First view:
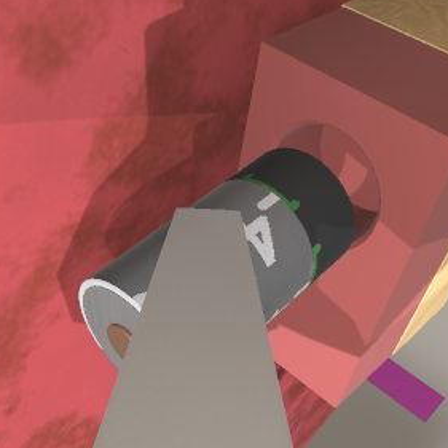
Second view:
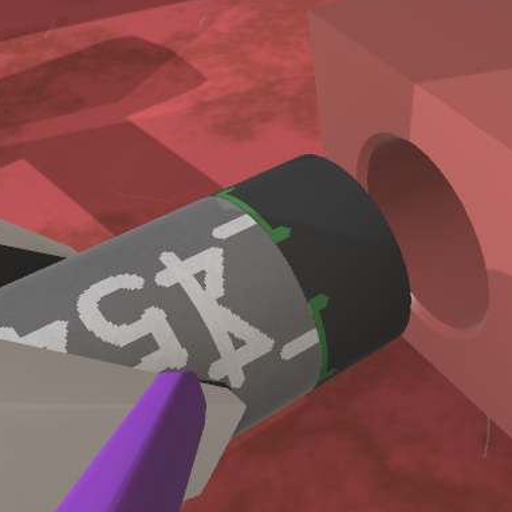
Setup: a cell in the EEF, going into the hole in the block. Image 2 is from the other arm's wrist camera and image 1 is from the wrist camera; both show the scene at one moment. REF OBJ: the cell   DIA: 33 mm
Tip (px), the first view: [300, 207]
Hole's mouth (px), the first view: [319, 189]
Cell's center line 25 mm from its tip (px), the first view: [237, 257]
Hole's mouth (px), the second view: [419, 238]
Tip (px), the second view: [345, 249]
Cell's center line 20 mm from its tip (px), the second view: [236, 305]
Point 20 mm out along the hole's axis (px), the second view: [314, 288]
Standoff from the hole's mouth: 13 mm
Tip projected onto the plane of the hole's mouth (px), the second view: [411, 219]
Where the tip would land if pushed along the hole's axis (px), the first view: [329, 188]

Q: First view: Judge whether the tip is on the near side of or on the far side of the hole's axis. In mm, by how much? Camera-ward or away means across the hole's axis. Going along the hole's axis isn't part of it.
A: 3 mm to the near side

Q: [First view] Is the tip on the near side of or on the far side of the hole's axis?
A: Near side

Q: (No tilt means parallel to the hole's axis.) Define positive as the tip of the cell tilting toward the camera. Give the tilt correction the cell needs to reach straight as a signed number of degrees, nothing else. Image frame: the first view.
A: -4

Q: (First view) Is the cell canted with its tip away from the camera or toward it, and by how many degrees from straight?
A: Tip toward the camera, 4°

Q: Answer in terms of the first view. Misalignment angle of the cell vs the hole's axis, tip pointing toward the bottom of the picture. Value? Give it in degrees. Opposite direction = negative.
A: -4

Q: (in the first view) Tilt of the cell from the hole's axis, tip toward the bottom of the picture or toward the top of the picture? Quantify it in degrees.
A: 4 degrees up

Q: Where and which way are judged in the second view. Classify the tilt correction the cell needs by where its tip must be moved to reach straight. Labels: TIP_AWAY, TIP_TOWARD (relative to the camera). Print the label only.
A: TIP_TOWARD

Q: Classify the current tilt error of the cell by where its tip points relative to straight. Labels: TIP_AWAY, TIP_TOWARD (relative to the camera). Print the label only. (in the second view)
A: TIP_AWAY
